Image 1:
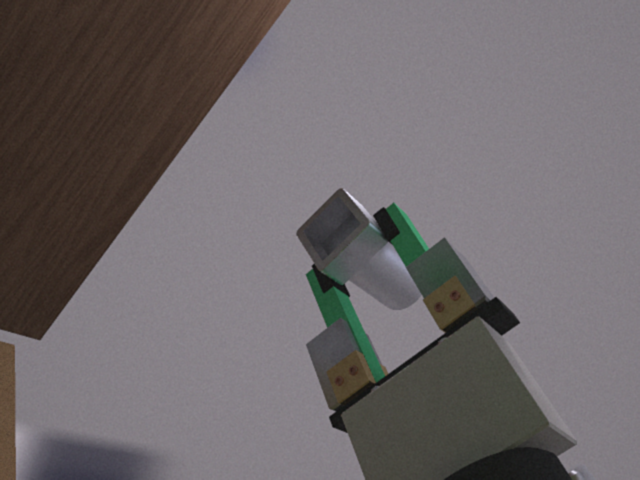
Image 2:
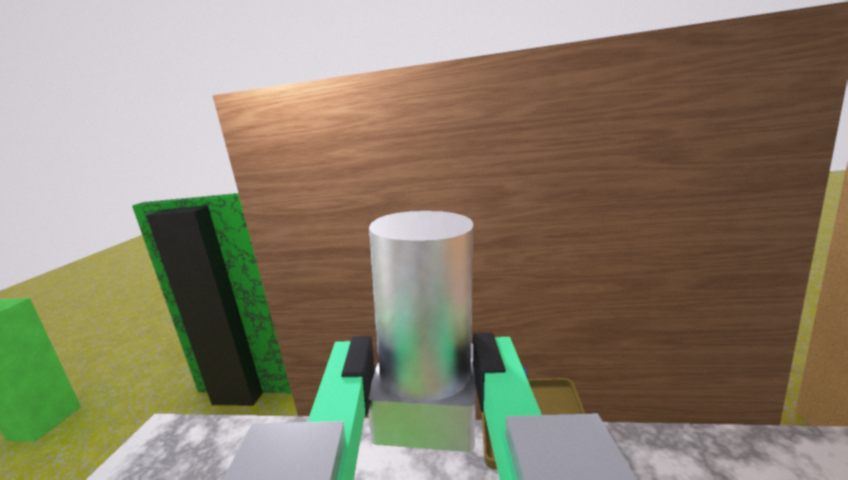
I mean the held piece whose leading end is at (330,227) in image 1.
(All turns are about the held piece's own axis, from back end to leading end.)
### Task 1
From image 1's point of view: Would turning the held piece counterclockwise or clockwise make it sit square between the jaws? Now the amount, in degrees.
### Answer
Clockwise, 7°

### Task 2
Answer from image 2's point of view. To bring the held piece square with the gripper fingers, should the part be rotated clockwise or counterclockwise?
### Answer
Counterclockwise
